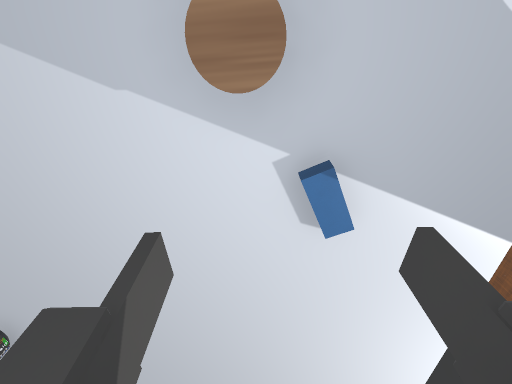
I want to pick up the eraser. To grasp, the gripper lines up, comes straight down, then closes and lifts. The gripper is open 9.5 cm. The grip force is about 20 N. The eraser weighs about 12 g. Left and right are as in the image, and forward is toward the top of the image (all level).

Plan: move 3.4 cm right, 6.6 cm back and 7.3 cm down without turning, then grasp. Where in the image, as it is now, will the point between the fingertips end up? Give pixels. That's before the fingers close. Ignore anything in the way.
(313, 245)

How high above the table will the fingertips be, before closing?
0.7 cm

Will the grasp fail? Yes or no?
Yes

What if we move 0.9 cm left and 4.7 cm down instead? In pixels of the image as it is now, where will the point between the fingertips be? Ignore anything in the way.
(261, 191)

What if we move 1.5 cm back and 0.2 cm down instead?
(283, 273)

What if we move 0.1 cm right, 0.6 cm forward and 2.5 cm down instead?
(283, 203)

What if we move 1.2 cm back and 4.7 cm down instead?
(276, 208)

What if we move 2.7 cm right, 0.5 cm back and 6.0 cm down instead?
(317, 188)

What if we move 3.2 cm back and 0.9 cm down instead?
(280, 284)

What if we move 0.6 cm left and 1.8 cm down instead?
(268, 223)

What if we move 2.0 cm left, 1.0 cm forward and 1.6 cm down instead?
(236, 208)
